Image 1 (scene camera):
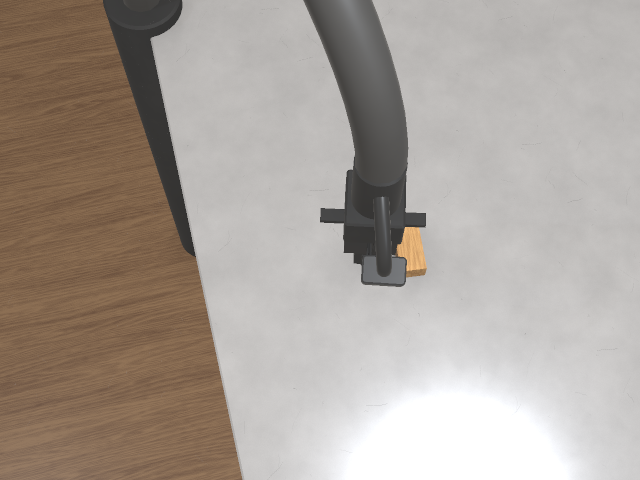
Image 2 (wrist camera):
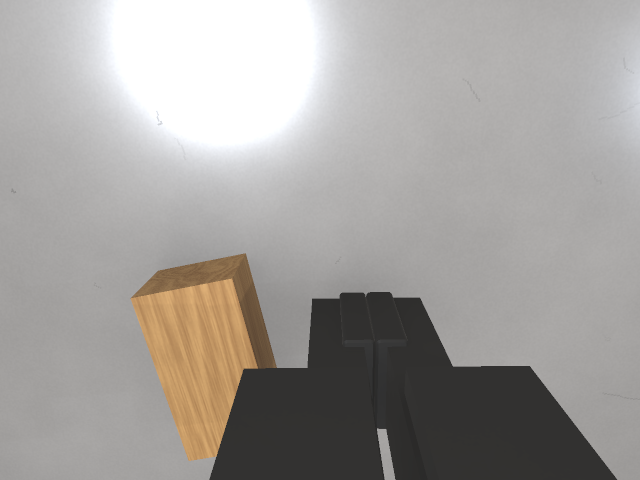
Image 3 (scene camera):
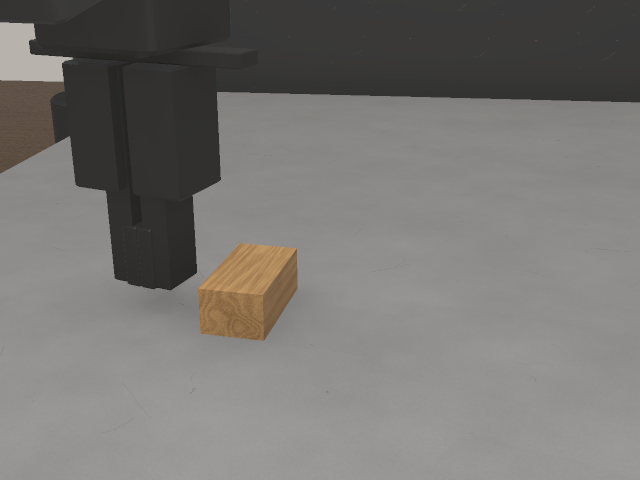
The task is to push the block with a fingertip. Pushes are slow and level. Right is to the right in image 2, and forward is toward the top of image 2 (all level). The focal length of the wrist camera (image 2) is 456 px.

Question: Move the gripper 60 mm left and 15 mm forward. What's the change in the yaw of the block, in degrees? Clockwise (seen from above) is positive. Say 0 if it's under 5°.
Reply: -54

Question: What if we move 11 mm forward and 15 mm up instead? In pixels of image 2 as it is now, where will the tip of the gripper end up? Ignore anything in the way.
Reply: [371, 318]

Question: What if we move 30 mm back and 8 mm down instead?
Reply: [360, 403]
